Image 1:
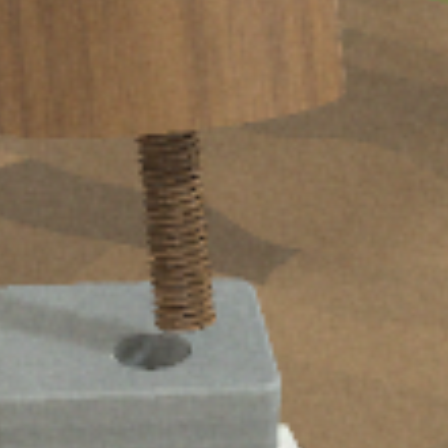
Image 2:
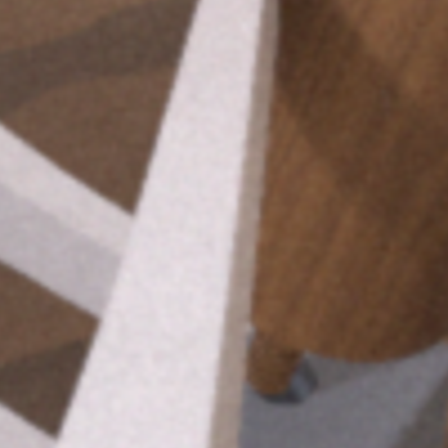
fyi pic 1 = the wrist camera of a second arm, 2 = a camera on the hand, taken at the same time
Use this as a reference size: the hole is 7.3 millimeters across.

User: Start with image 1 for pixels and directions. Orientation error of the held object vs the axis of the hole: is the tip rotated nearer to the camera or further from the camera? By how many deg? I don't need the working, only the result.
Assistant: Nearer, 12 degrees
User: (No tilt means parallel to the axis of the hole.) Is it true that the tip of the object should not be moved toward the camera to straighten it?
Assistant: Yes
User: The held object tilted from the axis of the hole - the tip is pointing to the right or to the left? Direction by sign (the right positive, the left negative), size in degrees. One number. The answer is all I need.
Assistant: 6
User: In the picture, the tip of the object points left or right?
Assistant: right
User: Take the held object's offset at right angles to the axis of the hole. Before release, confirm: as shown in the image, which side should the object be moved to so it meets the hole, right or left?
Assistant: Left
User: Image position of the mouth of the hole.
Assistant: (150, 349)
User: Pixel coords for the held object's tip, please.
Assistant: (185, 324)
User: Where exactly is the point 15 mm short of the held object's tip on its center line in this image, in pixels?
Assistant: (170, 167)
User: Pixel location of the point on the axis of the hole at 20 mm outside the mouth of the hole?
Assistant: (150, 154)
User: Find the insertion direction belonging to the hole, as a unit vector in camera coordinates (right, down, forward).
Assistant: [-0.01, 0.87, 0.49]
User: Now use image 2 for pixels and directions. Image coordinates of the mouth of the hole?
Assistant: (285, 379)
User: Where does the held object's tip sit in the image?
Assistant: (265, 374)
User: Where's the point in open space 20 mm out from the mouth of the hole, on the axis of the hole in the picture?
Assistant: (301, 240)
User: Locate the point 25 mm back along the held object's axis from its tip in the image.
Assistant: (341, 209)
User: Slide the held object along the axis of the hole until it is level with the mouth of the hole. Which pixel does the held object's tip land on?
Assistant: (263, 394)
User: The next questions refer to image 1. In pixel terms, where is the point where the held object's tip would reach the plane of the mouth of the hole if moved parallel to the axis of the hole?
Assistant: (185, 351)
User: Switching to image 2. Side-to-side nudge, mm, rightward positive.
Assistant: 2.2 mm
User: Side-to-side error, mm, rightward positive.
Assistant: -2.2 mm
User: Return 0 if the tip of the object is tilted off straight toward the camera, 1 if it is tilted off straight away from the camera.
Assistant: 1
